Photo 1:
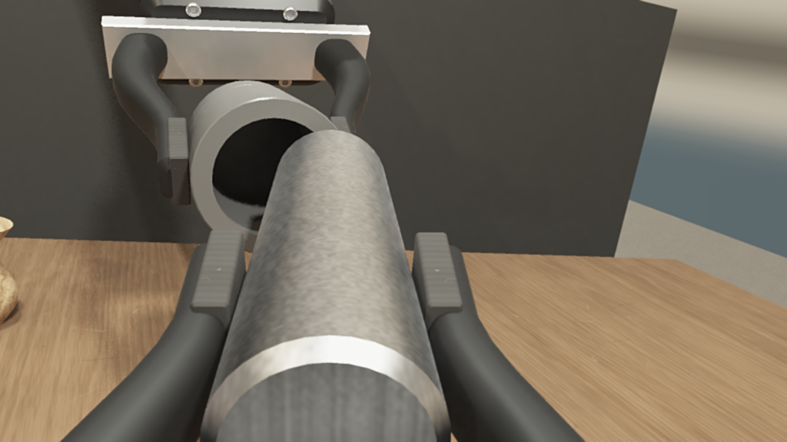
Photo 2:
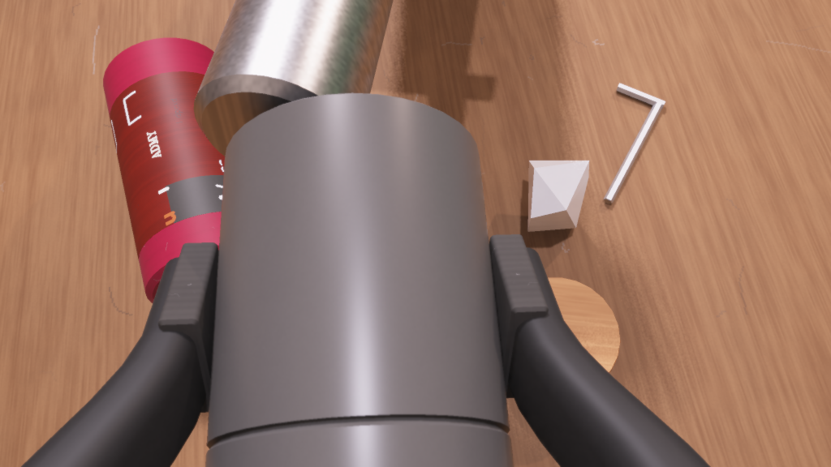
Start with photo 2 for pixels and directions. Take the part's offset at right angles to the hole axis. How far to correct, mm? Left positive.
-14 mm
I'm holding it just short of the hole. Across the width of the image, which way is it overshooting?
To the left.
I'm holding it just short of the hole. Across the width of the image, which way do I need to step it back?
To the right.
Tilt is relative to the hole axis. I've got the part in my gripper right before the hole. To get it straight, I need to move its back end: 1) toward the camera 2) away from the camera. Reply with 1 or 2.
1
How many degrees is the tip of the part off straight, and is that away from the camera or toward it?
4°, toward the camera
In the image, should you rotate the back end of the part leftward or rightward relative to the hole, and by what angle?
Leftward, 13°
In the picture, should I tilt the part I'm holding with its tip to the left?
No
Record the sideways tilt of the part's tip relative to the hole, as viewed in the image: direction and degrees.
Left, 13°
